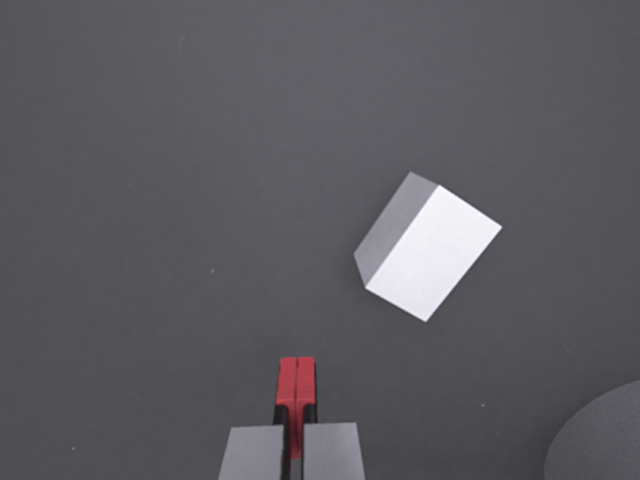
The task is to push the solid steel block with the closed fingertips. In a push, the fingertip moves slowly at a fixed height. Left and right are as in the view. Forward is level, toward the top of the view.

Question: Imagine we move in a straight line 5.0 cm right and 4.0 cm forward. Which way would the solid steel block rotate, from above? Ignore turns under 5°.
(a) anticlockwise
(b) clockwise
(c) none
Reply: a

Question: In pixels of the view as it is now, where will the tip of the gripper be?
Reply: (437, 290)

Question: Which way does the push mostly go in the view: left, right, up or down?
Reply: right

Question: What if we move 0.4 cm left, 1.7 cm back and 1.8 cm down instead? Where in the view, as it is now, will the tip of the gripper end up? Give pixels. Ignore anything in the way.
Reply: (291, 386)
